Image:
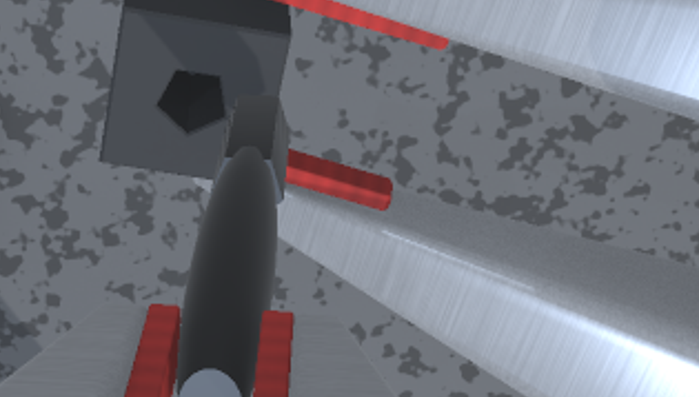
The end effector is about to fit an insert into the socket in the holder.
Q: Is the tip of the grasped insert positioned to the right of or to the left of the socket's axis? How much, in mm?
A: 7 mm right

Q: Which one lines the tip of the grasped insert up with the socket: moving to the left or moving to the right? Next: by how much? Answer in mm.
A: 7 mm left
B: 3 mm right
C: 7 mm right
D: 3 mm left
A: A

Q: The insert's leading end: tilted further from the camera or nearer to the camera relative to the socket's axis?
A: further

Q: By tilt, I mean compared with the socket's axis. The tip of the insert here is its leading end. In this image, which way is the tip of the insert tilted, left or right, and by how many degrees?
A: Right, 4 degrees

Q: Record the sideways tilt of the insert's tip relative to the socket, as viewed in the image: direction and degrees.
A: Right, 4°

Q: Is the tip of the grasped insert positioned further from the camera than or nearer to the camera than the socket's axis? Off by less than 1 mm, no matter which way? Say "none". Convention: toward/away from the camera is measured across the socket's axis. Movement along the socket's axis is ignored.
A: none

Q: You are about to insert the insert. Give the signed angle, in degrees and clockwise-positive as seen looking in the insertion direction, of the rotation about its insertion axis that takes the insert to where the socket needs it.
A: +9°

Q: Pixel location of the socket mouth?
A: (193,101)

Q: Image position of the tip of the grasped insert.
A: (257,120)

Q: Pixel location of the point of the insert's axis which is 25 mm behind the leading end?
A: (243,210)

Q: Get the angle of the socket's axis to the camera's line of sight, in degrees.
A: 24

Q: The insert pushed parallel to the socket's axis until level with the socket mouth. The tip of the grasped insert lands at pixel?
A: (257,107)

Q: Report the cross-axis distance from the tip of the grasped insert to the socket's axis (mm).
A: 7
